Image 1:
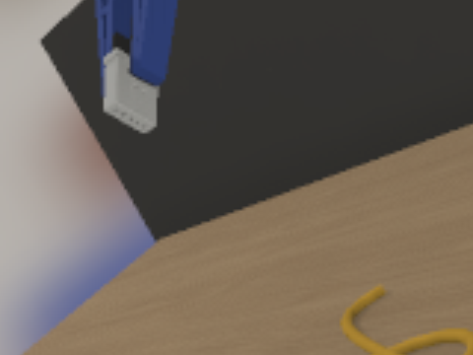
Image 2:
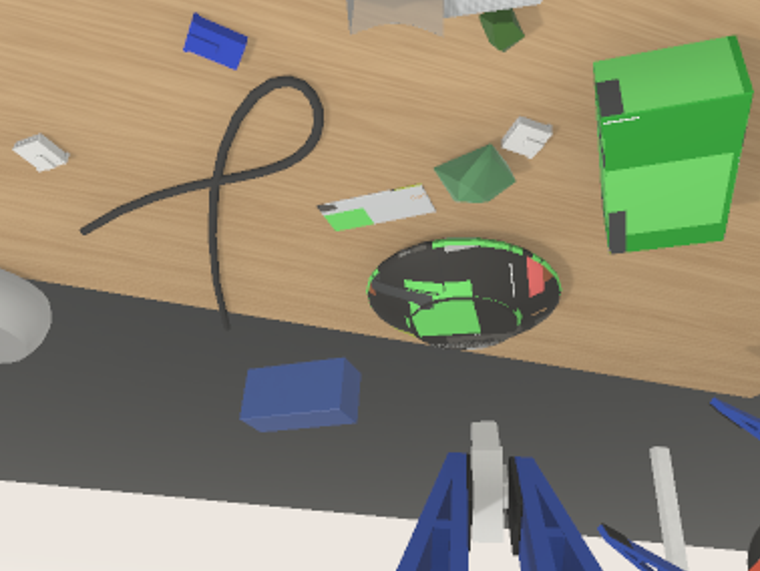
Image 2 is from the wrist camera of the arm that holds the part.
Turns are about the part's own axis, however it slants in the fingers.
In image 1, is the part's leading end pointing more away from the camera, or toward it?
Toward
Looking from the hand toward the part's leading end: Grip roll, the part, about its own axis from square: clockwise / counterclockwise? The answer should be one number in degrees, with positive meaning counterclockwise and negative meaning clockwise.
+4
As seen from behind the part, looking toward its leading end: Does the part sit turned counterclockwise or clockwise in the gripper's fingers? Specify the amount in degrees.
Counterclockwise, 4°
